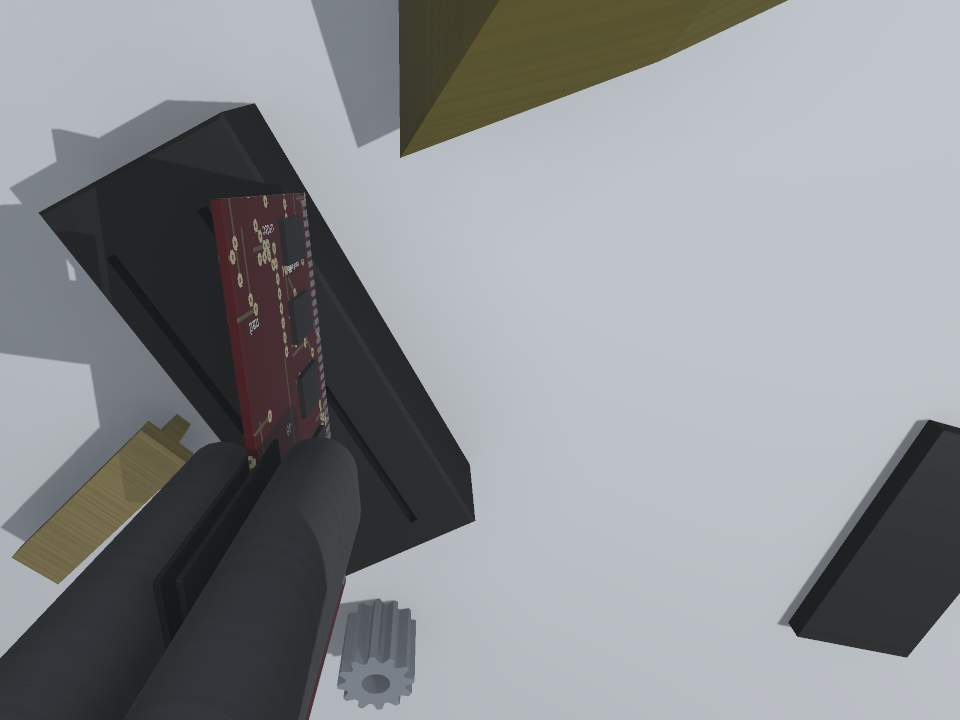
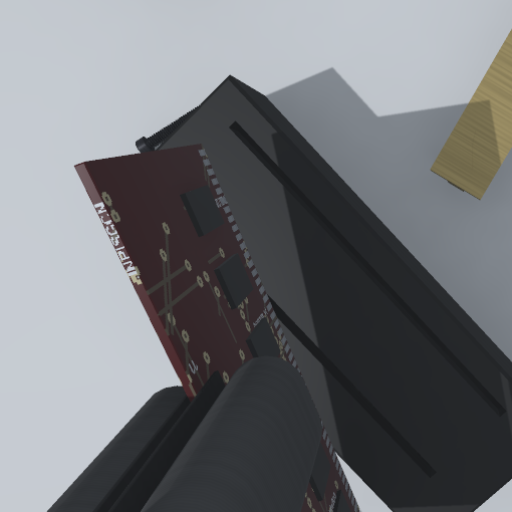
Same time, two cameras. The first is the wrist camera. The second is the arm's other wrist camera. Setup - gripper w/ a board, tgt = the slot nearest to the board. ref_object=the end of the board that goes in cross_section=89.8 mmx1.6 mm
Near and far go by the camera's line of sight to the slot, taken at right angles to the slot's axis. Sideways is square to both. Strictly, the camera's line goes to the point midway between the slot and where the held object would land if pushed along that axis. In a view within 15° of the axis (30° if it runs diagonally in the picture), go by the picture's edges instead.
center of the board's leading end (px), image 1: (323, 403)
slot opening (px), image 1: (321, 384)
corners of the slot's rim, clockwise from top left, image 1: (202, 218), (211, 213), (414, 515), (407, 518)
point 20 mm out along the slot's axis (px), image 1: (306, 430)
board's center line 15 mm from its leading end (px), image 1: (309, 428)
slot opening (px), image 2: (301, 336)
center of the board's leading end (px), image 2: (284, 342)
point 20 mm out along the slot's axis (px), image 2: (276, 354)
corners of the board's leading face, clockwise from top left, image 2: (199, 156), (206, 154), (356, 500), (350, 502)
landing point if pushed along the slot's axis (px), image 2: (293, 335)
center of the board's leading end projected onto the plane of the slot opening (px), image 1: (328, 386)
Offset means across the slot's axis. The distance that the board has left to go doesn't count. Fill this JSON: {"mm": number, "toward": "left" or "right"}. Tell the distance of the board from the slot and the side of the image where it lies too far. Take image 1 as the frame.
{"mm": 1.8, "toward": "right"}
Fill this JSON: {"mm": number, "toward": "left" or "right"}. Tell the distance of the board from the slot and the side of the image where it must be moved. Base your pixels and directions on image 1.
{"mm": 1.8, "toward": "left"}
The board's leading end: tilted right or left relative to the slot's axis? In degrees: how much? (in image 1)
5.0 degrees right
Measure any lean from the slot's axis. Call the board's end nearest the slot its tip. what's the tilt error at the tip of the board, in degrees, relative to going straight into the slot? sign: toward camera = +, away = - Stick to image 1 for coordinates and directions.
-8.6°
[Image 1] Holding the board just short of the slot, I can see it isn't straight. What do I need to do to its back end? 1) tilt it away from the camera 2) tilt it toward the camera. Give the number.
1
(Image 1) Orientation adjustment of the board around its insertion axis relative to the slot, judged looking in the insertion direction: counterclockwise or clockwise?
counterclockwise
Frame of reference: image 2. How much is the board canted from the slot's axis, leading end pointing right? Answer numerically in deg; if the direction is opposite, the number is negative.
-4.4
